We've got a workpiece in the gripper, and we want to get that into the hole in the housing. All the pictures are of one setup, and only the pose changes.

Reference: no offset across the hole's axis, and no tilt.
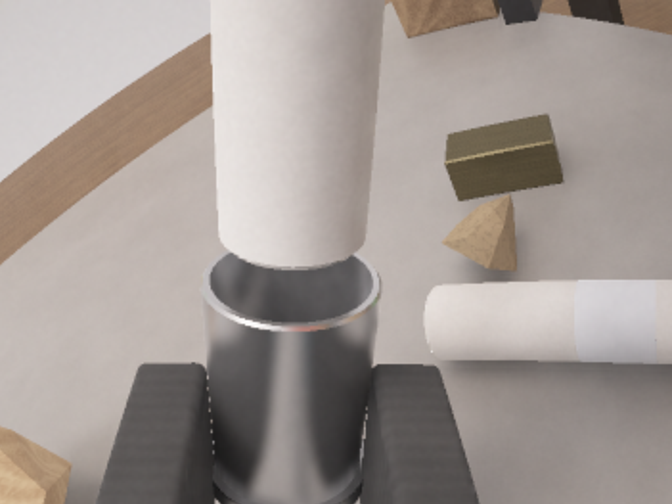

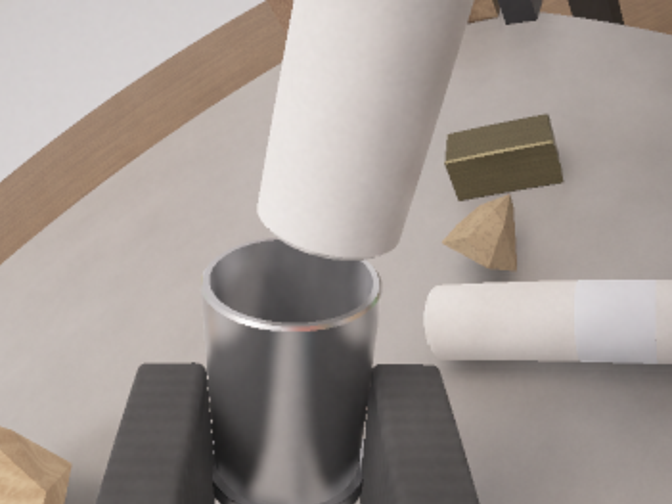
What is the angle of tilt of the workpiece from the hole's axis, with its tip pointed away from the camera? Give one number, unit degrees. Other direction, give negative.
2.5

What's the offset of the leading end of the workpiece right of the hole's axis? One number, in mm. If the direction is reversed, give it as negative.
4.5

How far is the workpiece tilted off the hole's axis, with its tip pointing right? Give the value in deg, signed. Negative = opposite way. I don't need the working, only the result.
-8.9

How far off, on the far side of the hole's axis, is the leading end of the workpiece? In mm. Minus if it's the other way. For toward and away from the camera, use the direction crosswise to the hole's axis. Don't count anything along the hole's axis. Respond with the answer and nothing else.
1.4

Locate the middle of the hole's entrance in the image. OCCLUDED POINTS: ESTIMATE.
(291, 276)

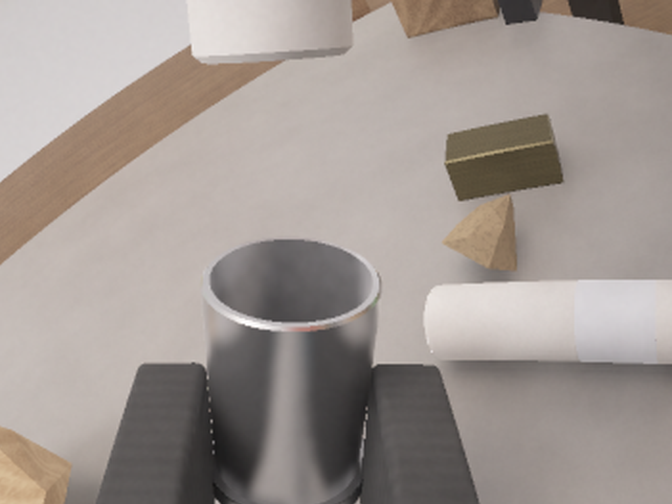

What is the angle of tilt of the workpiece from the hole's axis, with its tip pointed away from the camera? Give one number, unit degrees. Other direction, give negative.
-7.5

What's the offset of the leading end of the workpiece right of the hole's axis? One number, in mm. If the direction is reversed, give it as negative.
-2.6

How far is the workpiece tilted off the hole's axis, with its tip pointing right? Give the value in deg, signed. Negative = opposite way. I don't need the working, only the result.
4.2

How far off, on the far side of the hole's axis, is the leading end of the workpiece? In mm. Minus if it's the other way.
3.8

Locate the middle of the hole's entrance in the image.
(291, 276)

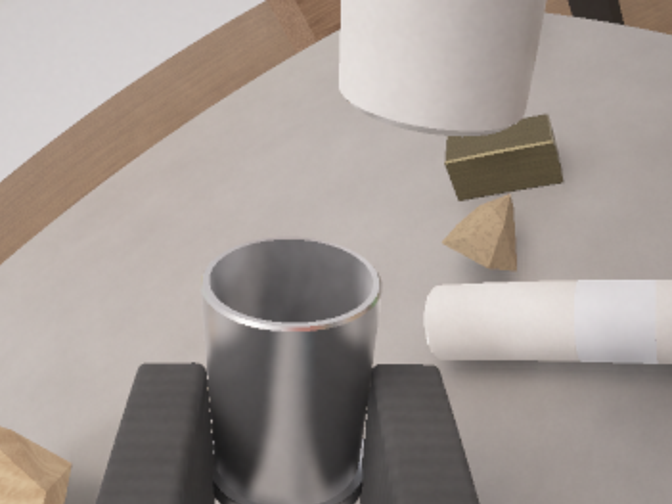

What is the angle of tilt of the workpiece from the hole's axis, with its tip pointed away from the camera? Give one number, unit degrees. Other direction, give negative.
7.4

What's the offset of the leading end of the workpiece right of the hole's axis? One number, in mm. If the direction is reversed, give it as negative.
14.2

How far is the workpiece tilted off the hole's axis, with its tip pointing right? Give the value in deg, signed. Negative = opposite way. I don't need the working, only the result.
0.6

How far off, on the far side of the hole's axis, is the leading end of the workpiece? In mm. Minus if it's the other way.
-8.7

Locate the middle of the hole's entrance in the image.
(291, 276)

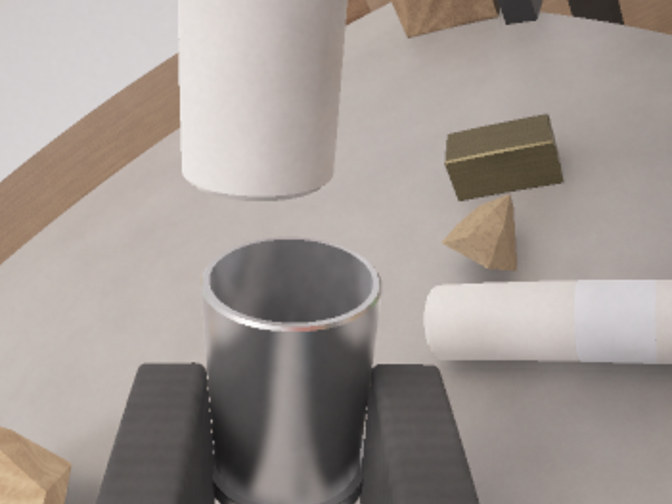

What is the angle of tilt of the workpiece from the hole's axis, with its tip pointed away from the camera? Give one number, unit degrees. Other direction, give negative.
-1.2

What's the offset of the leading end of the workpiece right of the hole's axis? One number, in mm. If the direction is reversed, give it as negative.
-4.3

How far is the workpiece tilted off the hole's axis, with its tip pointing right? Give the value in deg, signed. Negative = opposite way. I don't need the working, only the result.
-1.6

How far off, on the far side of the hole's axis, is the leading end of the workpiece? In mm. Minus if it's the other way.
1.9

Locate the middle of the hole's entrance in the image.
(291, 276)
